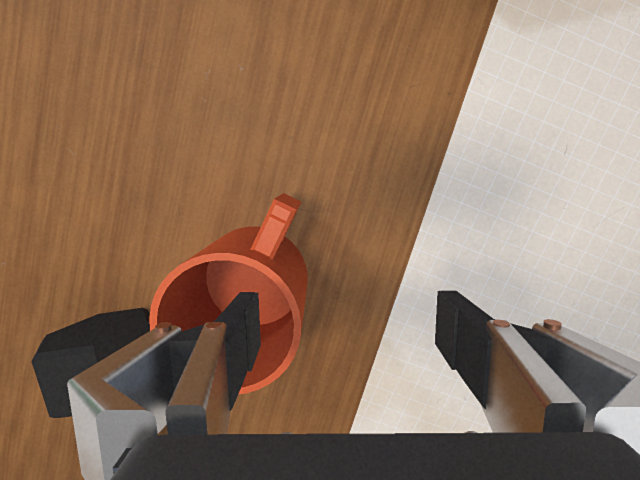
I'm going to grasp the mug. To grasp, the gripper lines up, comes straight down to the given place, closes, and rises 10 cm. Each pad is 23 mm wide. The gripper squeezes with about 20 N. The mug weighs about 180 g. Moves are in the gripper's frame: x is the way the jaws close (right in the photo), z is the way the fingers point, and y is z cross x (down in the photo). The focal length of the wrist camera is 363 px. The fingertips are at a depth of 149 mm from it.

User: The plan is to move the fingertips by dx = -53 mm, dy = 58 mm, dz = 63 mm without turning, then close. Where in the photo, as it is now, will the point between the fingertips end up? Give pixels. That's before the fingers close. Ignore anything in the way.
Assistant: [252, 366]

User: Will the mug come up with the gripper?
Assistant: No.

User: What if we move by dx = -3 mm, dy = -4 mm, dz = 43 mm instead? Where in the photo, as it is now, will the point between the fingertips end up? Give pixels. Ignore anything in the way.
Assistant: [335, 278]

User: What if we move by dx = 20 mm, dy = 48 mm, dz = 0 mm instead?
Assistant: [394, 421]
